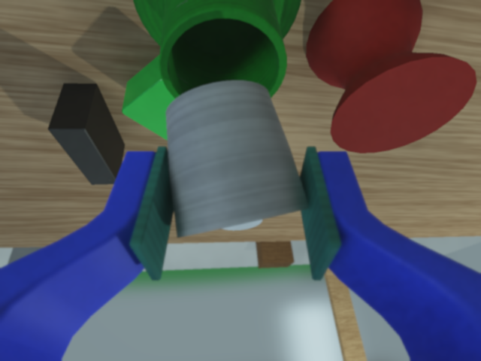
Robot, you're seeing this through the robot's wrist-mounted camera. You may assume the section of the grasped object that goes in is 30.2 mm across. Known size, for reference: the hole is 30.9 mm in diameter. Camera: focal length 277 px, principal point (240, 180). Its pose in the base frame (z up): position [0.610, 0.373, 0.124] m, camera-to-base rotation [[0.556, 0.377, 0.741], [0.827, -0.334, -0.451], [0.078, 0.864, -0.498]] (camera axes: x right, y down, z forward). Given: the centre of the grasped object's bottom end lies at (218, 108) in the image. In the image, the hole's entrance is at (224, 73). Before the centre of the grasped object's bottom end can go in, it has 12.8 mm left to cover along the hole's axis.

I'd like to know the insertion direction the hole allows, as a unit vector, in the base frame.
[0.00, 0.00, -1.00]
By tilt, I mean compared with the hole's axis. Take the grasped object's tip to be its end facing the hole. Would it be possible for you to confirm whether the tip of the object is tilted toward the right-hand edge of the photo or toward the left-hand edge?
It is tilted toward the left-hand edge.
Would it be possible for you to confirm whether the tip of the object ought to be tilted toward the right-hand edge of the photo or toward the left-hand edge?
It ought to be tilted toward the right-hand edge.
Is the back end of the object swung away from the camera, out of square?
Yes
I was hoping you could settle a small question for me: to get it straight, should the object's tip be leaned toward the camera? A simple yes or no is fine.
No
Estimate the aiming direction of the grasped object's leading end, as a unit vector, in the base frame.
[-0.38, 0.08, -0.92]
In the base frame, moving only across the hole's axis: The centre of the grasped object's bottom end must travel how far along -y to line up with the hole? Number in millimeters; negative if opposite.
-2
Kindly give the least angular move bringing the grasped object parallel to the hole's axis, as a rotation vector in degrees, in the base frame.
[-5, -22, 0]
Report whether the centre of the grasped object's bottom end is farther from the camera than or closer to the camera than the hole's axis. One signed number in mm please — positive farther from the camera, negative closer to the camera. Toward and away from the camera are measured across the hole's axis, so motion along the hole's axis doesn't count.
0
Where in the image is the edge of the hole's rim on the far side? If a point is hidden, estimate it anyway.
(226, 113)
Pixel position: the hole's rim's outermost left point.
(168, 76)
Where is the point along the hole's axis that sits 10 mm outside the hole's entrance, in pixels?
(226, 99)
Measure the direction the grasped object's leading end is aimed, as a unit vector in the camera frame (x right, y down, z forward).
[-0.22, -0.97, 0.14]
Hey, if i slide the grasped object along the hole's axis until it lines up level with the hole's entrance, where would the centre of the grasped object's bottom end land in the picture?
(216, 74)
